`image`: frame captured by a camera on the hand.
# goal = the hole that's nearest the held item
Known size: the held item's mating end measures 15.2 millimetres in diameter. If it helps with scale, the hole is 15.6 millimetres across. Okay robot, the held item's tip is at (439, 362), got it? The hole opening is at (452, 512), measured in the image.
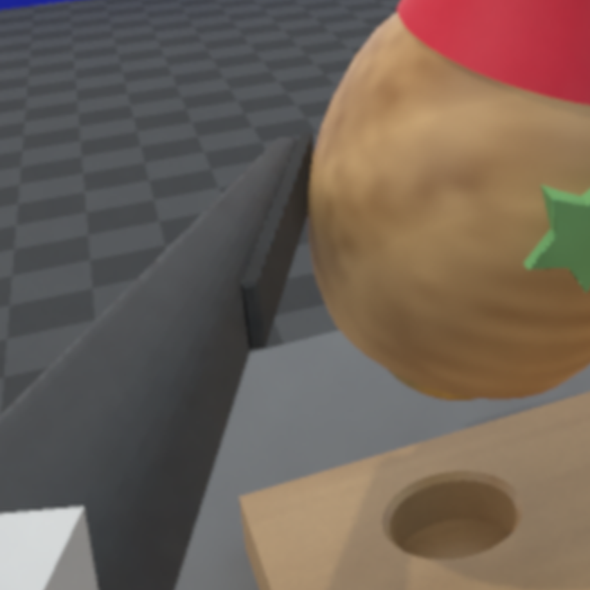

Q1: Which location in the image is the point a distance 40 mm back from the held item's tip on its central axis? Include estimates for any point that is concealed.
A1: (535, 52)
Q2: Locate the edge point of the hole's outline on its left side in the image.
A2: (388, 521)
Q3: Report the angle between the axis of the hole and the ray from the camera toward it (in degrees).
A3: 55 degrees
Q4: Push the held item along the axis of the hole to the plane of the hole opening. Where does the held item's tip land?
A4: (452, 512)
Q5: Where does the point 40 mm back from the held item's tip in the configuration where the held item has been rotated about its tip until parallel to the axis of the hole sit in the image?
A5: (410, 33)
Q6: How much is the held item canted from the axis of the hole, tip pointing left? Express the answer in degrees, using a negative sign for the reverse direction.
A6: 20
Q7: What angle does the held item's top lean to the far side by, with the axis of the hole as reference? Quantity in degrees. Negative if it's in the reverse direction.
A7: -6
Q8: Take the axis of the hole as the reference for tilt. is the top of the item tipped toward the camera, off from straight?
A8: yes
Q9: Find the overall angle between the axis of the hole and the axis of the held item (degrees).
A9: 20 degrees
